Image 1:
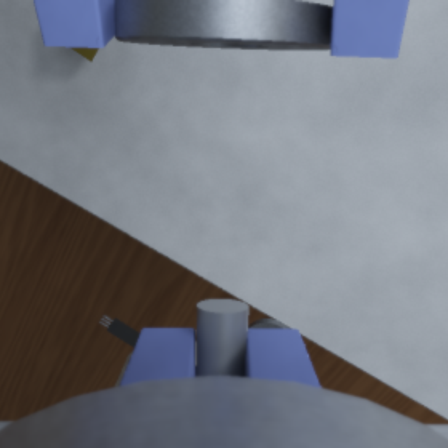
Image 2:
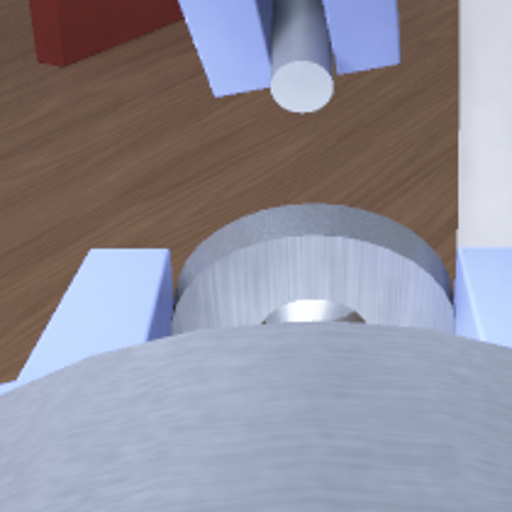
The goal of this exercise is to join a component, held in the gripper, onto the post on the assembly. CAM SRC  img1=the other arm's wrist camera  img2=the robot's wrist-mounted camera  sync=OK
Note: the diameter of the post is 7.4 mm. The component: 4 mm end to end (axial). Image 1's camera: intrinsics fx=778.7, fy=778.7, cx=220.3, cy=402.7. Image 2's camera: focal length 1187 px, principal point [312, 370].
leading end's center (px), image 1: [224, 45]
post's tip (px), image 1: [222, 305]
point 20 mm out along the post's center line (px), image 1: [228, 158]
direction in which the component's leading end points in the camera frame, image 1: [-0.04, 0.92, 0.39]
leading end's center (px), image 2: [313, 305]
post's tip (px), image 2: [301, 87]
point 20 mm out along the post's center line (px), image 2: [302, 202]
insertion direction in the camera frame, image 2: [-0.01, -0.77, 0.64]
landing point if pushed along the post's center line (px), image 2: [312, 96]
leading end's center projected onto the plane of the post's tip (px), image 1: [216, 302]

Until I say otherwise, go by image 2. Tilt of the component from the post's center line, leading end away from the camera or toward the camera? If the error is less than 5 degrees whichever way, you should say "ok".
ok

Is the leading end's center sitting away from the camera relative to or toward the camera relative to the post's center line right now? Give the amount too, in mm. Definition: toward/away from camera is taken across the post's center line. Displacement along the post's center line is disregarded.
away, 1.4 mm

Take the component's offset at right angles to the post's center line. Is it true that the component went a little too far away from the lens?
Yes
